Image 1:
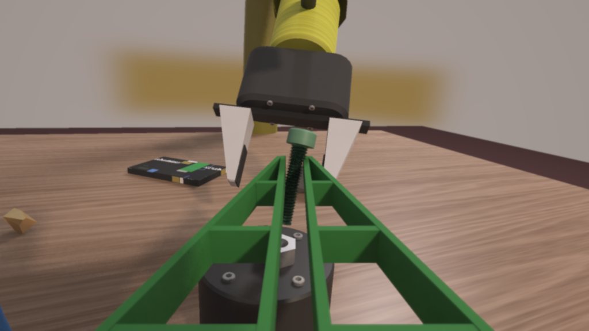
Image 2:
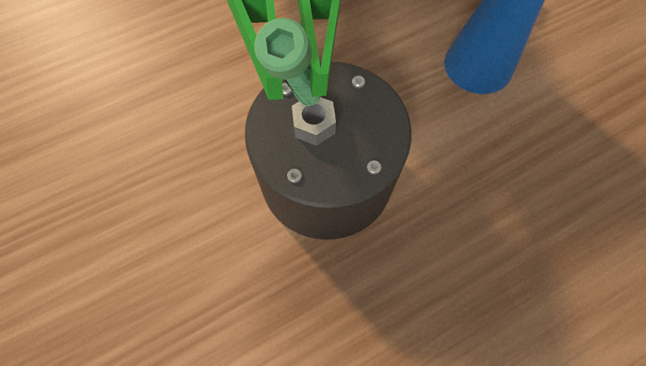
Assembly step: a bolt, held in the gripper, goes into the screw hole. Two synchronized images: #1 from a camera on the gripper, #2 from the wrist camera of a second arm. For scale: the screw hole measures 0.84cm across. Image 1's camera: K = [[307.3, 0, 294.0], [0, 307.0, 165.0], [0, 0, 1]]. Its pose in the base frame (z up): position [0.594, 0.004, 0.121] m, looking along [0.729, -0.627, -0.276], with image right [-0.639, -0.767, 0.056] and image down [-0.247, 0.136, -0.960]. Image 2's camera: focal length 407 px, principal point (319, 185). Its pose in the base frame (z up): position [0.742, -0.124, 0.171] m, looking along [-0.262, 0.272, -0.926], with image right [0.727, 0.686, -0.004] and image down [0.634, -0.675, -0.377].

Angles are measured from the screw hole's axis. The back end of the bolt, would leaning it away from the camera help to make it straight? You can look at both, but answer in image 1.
No

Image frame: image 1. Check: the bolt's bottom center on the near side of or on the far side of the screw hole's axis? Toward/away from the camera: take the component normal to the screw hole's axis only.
near side

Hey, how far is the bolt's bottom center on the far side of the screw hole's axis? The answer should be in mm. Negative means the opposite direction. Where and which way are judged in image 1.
-1.2

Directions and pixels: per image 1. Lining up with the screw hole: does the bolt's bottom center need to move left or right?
left

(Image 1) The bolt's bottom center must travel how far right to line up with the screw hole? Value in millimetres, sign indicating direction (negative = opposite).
-1.1

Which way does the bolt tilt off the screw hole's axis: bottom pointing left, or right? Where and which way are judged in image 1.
left

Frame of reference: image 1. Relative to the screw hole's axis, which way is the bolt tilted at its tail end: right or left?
right

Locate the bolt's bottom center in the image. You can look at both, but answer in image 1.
(282, 223)

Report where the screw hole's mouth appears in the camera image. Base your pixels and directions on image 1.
(278, 242)

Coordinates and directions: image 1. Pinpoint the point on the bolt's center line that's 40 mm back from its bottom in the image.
(303, 132)

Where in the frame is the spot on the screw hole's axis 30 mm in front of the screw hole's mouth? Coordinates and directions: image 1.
(282, 178)

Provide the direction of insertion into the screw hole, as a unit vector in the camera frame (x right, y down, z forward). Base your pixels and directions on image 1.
[-0.06, 0.96, 0.28]

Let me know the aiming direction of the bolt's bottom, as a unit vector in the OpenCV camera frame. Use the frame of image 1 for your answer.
[-0.22, 0.97, -0.03]

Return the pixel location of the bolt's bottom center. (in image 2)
(309, 94)

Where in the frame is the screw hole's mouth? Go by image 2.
(313, 114)

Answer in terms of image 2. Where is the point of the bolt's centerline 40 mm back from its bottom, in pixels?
(280, 44)

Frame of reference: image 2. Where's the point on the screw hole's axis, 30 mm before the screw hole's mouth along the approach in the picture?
(311, 55)

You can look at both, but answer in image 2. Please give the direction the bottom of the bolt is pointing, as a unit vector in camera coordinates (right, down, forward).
[0.13, 0.06, 0.99]

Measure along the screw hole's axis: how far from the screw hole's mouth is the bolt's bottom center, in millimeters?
10.1 mm

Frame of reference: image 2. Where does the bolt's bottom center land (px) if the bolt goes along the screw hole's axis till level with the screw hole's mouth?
(310, 111)

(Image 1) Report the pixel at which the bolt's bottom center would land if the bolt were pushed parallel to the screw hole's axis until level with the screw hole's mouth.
(281, 244)
